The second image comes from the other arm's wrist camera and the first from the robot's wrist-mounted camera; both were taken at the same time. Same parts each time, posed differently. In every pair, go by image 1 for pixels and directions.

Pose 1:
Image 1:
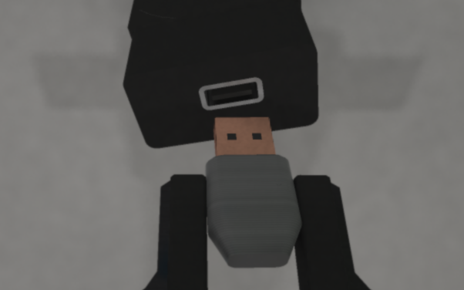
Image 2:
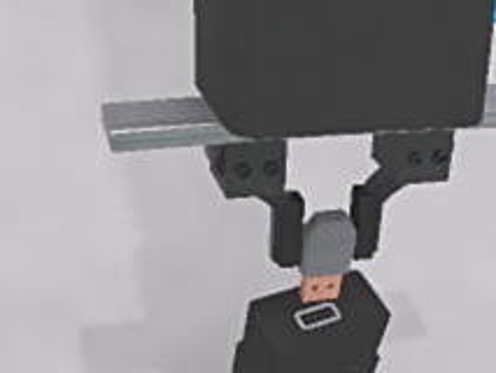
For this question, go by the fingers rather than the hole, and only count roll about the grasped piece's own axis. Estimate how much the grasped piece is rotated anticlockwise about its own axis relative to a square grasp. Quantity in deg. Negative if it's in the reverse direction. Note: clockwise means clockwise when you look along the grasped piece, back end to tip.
0
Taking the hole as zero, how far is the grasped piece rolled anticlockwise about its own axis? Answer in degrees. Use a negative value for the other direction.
-12
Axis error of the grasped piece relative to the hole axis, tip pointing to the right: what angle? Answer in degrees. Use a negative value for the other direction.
0
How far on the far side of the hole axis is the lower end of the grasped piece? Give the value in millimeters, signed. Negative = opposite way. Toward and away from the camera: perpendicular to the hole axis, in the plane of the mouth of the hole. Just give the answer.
0.9
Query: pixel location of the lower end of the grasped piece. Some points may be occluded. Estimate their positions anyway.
[240, 123]
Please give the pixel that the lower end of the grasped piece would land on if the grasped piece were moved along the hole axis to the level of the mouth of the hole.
[237, 96]

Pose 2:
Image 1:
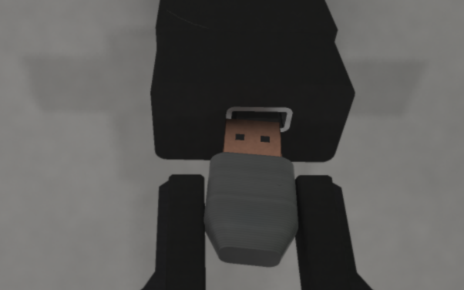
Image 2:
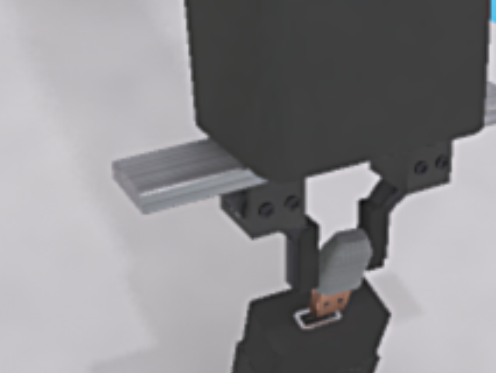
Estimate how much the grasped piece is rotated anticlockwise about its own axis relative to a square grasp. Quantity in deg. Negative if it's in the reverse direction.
0
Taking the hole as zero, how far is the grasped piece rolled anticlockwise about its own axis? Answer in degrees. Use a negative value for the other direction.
0
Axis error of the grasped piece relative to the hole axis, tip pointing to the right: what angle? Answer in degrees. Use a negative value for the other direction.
5
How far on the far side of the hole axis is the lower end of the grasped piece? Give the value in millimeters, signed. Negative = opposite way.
-1.1
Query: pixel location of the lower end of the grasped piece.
[251, 126]
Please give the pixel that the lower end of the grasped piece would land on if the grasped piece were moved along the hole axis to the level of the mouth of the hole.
[250, 117]
